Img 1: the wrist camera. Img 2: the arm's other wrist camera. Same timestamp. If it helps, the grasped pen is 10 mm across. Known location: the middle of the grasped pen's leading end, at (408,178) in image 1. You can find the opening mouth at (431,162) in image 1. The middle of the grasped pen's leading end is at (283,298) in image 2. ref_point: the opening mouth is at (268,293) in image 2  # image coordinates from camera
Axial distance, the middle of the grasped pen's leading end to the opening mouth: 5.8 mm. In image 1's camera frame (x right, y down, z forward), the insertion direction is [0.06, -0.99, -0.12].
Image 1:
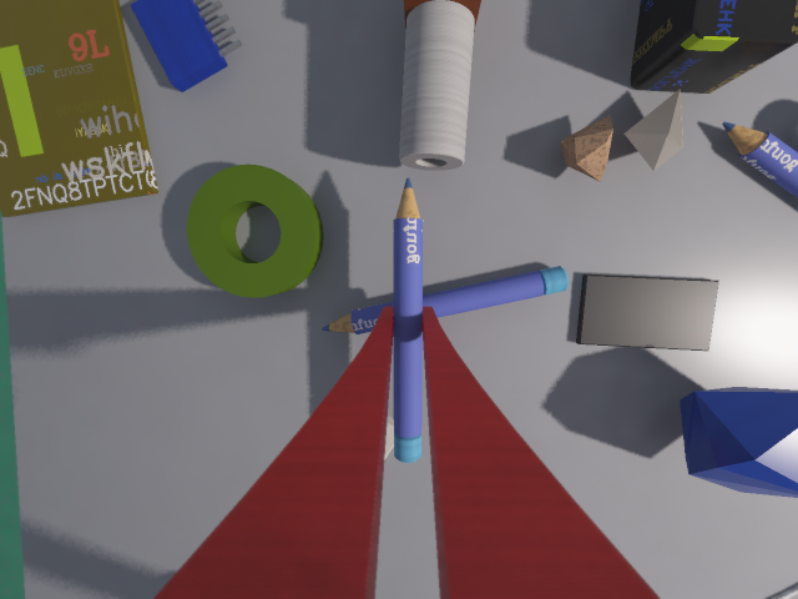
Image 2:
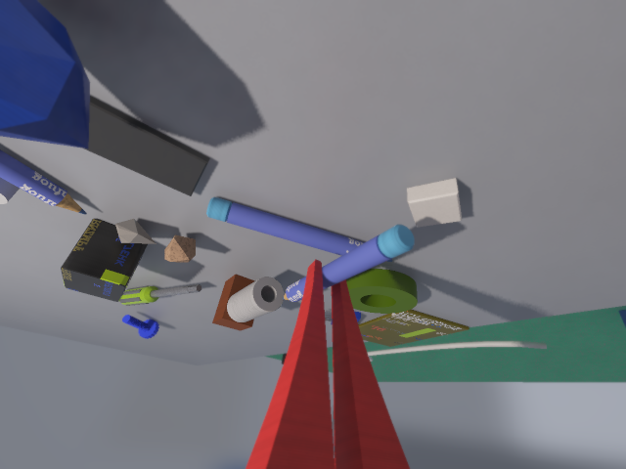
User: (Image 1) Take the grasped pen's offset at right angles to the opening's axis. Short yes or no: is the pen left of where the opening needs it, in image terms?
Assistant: Yes
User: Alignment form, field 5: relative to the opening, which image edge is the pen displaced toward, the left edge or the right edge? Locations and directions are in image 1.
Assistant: Left edge
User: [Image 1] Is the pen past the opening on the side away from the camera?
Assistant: No
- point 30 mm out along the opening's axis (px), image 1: (425,253)
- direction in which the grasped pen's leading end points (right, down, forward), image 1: [0.00, -0.99, -0.11]
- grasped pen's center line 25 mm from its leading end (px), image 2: (303,288)
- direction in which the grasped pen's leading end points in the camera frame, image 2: [-0.52, 0.38, 0.76]
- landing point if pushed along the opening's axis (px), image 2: (278,300)
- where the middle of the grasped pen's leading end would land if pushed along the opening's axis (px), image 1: (409,160)
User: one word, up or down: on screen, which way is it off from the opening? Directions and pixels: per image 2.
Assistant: down
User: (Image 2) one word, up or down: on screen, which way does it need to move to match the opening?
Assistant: up
